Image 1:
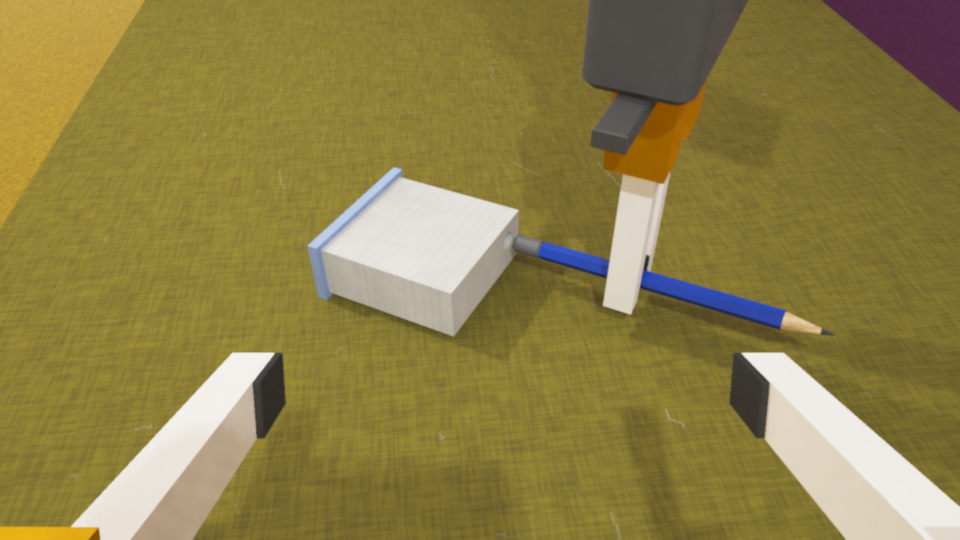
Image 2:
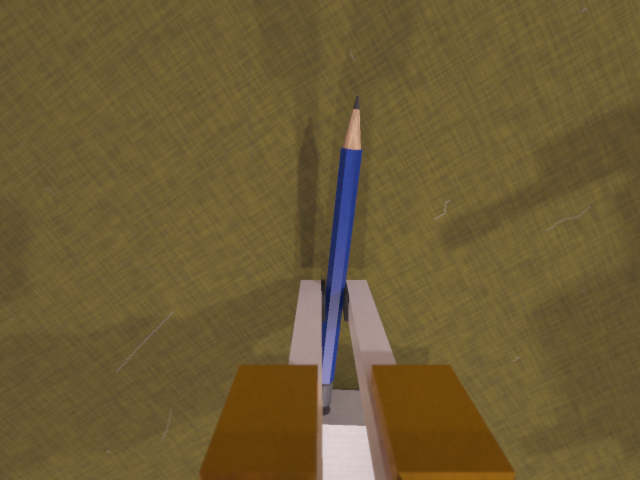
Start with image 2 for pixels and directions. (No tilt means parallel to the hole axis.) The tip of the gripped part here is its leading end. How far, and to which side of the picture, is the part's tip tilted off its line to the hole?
3.5° to the left

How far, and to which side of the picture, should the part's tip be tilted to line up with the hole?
3.5° to the right

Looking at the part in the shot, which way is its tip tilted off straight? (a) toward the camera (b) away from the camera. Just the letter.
b

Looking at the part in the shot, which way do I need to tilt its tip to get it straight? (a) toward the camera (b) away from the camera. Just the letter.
a
